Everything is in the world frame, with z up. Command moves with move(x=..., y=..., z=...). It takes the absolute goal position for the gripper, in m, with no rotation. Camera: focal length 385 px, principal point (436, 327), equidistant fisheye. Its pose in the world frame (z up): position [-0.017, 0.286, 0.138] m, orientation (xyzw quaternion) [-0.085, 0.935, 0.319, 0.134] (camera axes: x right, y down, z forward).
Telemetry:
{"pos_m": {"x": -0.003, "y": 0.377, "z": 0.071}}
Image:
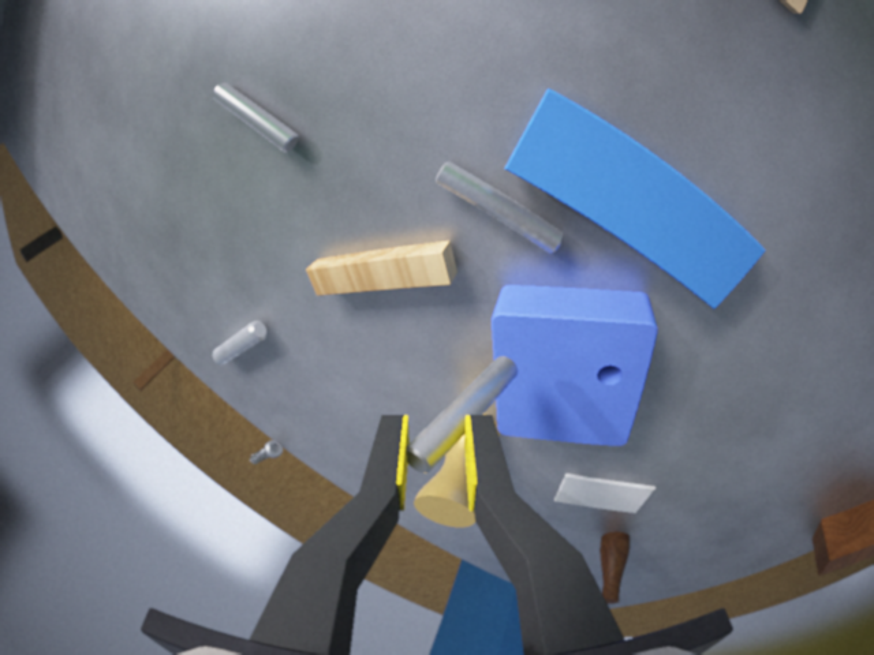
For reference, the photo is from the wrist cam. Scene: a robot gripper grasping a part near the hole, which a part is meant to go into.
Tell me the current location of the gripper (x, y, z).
{"x": -0.003, "y": 0.377, "z": 0.071}
